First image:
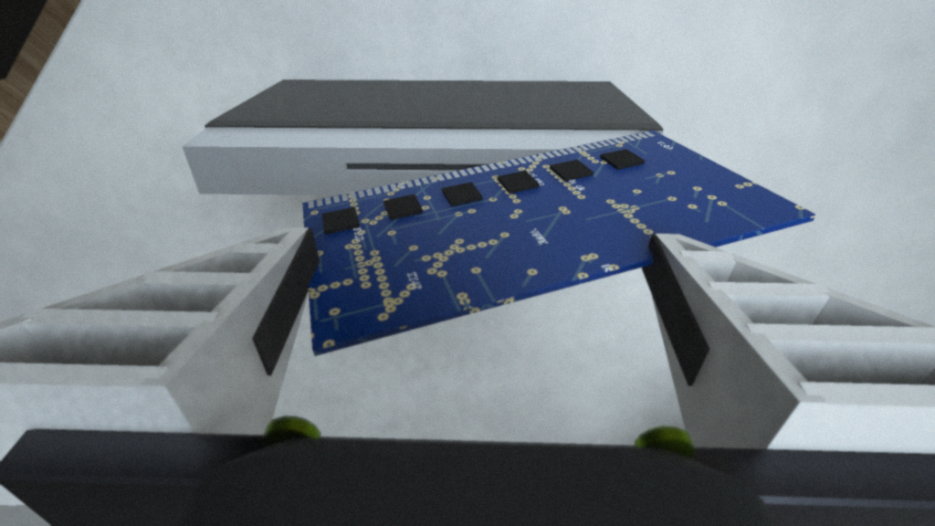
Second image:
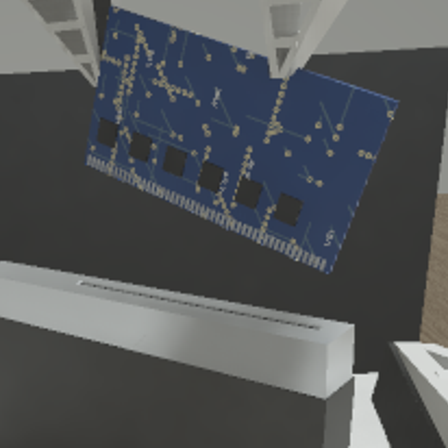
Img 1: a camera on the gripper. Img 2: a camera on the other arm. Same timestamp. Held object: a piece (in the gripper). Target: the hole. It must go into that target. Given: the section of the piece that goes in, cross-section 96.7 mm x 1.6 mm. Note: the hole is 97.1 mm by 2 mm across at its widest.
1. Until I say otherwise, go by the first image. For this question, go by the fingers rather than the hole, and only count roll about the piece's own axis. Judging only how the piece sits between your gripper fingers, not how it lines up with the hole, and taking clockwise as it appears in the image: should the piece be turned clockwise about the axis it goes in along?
Yes
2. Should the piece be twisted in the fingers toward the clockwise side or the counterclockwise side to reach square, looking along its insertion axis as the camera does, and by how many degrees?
the clockwise side, 5 degrees
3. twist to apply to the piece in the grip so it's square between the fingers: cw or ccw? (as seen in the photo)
cw
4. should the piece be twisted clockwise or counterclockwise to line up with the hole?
clockwise
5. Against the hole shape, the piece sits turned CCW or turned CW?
CCW
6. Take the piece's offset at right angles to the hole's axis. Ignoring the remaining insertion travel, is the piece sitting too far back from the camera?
No.
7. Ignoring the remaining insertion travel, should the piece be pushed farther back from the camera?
Yes.
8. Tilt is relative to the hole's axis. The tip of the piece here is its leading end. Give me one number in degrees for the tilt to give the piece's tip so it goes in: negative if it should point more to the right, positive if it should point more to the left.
-19°
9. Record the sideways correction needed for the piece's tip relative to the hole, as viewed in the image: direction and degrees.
Right, 19°
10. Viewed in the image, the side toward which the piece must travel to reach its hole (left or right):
Right
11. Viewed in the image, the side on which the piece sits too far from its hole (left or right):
Left
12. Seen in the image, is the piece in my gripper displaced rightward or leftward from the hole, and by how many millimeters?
Leftward, 1.4 mm
